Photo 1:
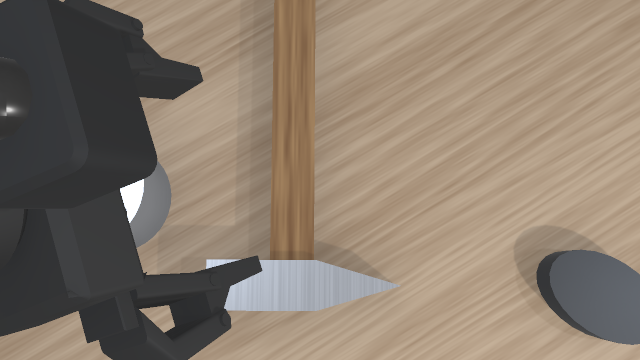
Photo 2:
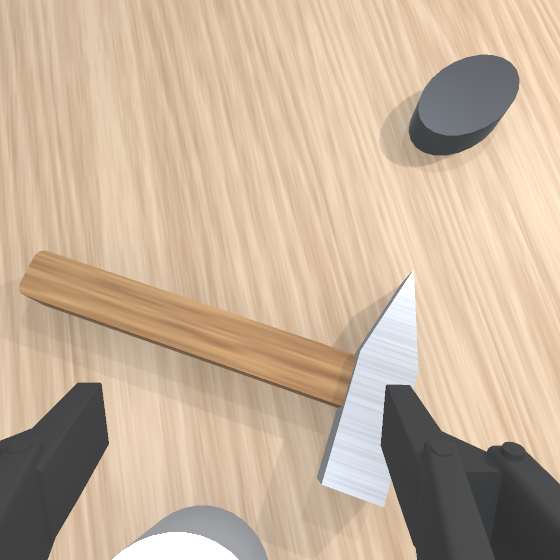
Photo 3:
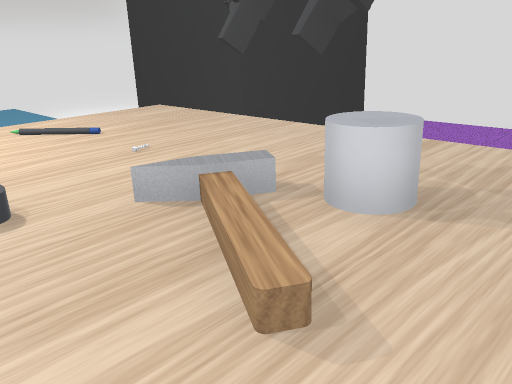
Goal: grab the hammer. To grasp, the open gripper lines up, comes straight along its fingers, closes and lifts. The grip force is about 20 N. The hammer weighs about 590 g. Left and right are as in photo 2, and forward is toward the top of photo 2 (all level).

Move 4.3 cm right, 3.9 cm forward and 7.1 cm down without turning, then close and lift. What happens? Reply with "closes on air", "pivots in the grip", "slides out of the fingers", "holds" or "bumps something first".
closes on air

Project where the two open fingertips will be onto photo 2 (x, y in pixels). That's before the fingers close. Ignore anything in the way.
[266, 328] and [439, 329]

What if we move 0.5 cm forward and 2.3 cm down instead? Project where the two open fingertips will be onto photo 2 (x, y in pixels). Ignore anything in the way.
[131, 400] and [367, 401]

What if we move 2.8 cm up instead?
[62, 411] and [408, 414]

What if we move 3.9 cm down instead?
[143, 416] and [360, 418]

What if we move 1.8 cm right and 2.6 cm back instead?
[161, 515] and [456, 517]

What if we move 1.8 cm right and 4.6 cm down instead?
[196, 417] and [404, 418]

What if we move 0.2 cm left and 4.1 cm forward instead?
[114, 277] and [368, 279]

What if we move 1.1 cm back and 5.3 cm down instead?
[150, 447] and [356, 449]
